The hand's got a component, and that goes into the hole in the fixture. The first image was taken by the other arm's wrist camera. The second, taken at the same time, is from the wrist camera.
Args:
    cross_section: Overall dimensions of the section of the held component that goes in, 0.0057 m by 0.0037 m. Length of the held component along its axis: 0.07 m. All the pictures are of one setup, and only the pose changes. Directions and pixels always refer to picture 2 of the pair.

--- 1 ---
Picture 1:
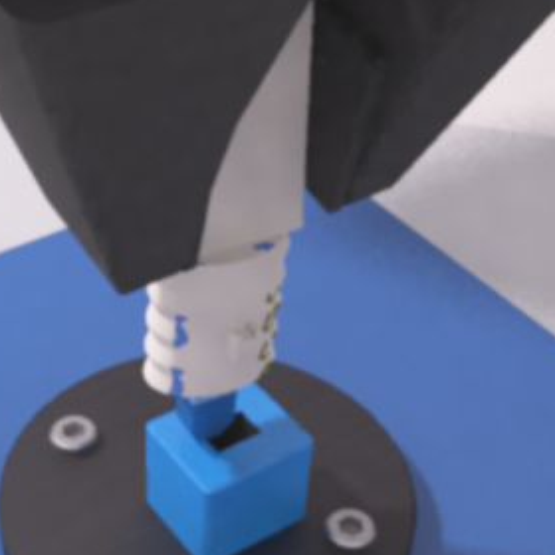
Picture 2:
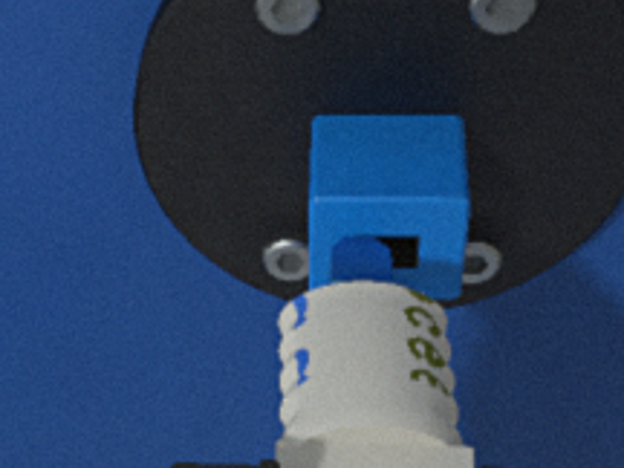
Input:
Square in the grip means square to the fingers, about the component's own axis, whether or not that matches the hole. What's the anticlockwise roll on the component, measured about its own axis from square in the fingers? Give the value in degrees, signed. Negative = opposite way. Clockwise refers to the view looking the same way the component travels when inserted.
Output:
-3.9

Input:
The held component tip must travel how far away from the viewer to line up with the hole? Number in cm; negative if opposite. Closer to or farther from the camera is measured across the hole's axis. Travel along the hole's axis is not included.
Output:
0.13

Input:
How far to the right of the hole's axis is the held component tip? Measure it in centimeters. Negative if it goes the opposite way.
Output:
-0.29

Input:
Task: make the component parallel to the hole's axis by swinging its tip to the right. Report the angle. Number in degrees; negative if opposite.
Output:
2.8

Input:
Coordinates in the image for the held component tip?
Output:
x=357, y=244

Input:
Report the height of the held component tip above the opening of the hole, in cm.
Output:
0.02

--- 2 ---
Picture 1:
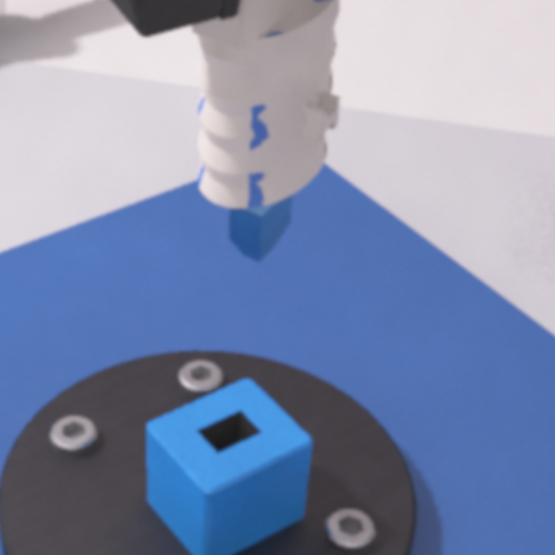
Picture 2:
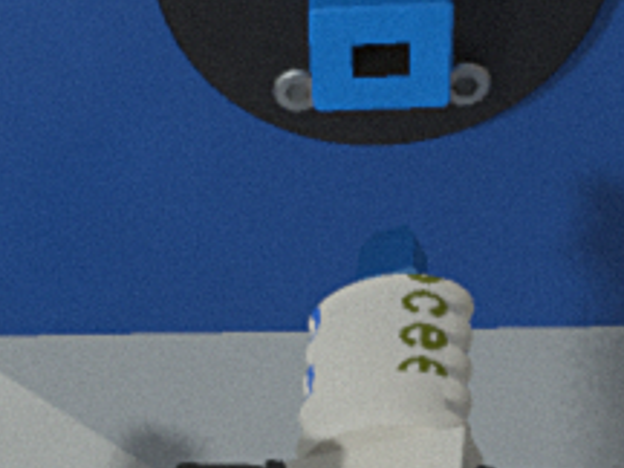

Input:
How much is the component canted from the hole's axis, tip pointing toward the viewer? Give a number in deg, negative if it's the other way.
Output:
2.2

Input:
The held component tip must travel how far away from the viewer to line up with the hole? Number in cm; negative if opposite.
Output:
-0.18

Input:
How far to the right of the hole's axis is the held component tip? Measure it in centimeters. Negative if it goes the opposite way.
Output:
0.11

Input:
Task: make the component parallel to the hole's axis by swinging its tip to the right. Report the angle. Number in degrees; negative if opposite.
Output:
-3.1

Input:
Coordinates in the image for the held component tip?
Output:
x=394, y=234

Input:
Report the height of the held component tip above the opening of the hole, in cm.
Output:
2.74
